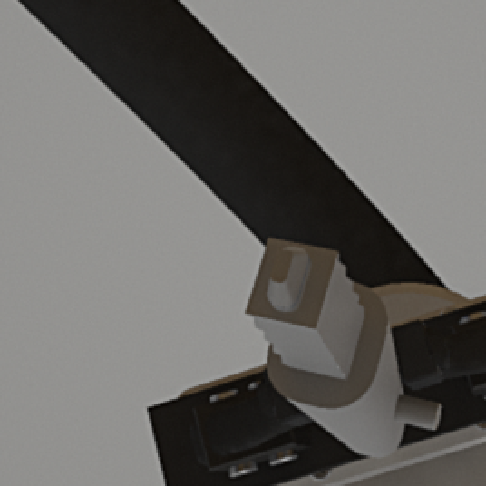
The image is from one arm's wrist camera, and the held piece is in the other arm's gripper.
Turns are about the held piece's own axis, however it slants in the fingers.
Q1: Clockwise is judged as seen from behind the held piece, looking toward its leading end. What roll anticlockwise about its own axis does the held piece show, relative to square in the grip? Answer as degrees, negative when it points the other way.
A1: 30

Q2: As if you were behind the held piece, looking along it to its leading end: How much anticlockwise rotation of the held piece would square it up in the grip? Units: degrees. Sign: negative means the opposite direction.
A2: -30

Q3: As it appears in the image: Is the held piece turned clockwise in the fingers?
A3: yes

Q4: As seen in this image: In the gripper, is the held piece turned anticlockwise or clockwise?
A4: clockwise
